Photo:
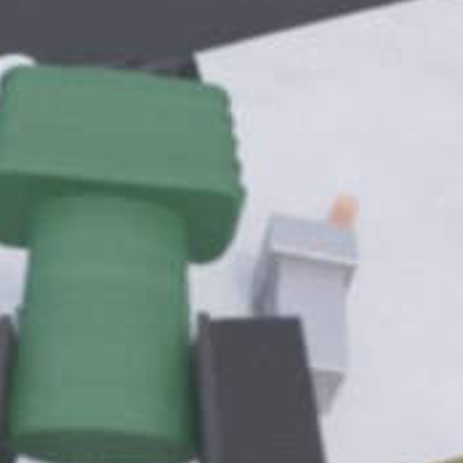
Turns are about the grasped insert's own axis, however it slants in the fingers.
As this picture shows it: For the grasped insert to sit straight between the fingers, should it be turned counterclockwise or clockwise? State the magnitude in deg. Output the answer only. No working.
9° counterclockwise

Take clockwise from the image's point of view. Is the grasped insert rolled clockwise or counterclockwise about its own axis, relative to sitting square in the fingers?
Clockwise

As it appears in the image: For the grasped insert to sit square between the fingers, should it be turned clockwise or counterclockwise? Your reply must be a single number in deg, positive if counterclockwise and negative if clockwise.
9

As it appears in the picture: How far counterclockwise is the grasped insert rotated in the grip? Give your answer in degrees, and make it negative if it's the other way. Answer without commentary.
-9
